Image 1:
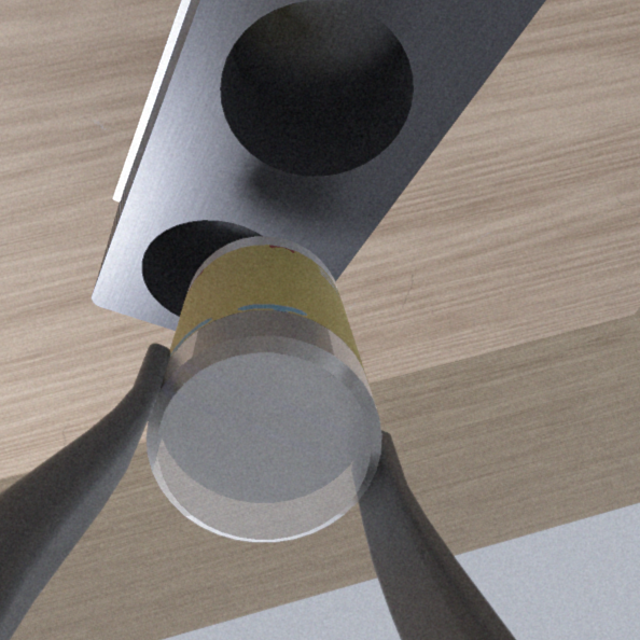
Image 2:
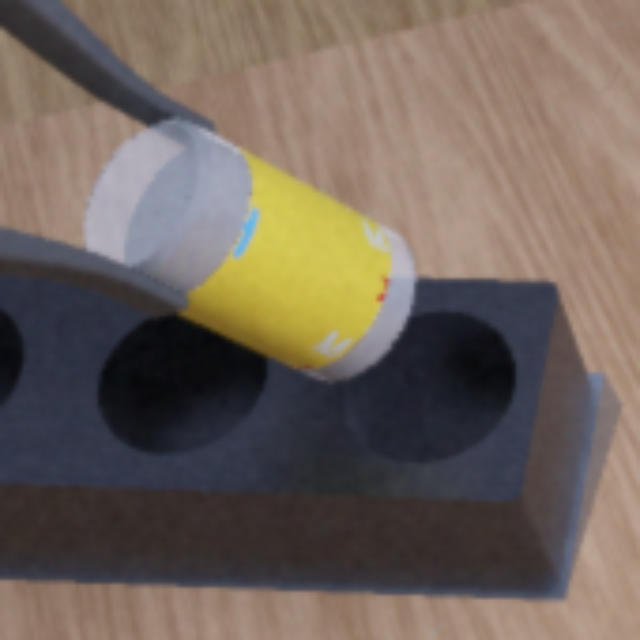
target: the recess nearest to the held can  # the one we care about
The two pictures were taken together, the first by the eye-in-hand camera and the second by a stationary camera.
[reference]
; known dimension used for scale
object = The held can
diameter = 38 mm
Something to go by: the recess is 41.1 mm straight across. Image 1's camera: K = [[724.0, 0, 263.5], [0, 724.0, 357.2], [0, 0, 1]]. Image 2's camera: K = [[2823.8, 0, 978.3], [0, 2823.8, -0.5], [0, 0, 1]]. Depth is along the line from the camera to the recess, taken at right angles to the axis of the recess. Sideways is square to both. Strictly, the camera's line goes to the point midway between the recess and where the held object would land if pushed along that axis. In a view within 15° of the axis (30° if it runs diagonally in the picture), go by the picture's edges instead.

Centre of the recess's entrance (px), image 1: (216, 277)
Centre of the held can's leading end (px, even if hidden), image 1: (263, 310)
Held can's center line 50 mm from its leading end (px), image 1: (263, 399)
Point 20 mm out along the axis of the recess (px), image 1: (207, 332)
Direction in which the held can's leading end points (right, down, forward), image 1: [0.00, -0.39, 0.92]
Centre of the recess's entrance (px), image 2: (430, 385)
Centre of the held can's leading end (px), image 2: (358, 306)
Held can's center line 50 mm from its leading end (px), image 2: (204, 228)
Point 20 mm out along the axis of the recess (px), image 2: (411, 343)
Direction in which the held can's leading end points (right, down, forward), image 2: [0.52, 0.43, 0.74]
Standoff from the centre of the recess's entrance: 20.0 mm
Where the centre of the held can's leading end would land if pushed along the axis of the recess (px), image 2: (378, 349)
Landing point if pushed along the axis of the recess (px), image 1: (268, 254)
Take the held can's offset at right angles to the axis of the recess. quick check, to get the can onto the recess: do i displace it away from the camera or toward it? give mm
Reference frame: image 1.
away from the camera, 11.1 mm
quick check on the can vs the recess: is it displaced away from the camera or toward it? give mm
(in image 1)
toward the camera, 11.1 mm
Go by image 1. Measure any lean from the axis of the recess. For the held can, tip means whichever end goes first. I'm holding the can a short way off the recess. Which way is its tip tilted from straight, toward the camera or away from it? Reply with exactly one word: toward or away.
away
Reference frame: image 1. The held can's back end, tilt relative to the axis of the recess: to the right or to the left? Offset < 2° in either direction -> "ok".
ok
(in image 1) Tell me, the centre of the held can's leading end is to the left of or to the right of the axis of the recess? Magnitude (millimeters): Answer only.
Right, 13.2 mm
